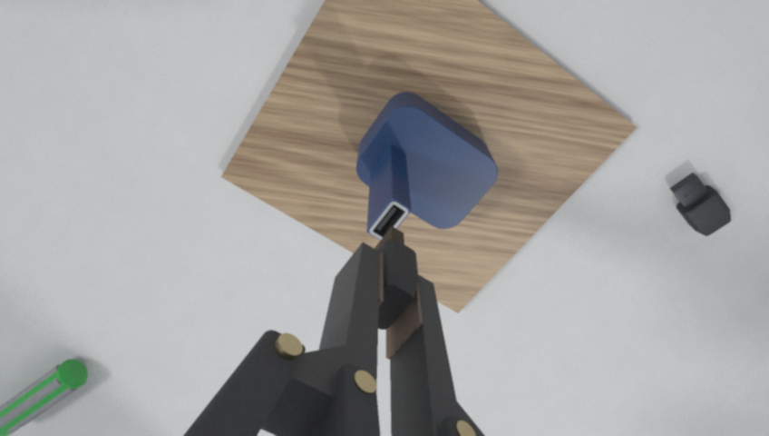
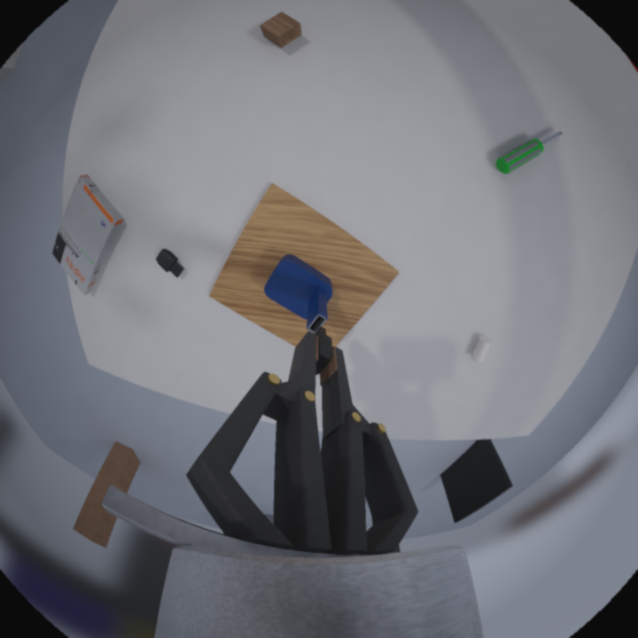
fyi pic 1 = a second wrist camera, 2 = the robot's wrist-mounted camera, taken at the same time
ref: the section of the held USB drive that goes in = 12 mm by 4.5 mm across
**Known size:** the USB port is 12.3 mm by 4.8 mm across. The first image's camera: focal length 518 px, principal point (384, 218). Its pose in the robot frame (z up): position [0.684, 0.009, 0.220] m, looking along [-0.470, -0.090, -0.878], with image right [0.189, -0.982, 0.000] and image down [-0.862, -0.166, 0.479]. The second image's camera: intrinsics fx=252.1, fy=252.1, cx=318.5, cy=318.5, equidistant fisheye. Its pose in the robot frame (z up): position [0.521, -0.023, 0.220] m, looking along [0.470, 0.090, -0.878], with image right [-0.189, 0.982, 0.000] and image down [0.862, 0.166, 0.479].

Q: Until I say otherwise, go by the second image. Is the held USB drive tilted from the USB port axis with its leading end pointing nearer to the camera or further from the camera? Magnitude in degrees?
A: 0°
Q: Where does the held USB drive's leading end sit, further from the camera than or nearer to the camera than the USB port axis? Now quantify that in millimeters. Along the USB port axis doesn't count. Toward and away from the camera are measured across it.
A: nearer, 0.2 mm
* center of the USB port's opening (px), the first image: (388, 221)
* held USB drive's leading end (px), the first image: (386, 243)
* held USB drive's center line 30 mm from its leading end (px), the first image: (387, 305)
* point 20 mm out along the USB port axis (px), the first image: (389, 254)
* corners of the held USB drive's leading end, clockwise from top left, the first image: (392, 225), (404, 232), (381, 260), (369, 253)
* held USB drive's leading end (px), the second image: (317, 333)
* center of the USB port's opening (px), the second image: (316, 323)
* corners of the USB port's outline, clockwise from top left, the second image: (319, 315), (325, 319), (314, 332), (308, 328)
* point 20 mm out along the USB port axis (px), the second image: (316, 340)
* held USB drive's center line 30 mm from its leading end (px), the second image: (317, 363)
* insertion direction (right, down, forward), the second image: [0.00, -0.48, 0.88]
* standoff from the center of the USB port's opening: 13.2 mm
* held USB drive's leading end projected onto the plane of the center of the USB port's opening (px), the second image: (317, 323)
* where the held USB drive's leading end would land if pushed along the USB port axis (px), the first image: (386, 222)
